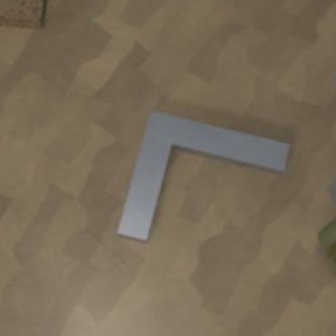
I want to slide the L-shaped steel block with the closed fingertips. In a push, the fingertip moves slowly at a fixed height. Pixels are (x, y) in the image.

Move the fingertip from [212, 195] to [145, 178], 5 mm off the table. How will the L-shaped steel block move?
It slides, and turns clockwise by about 10° (seen from above).
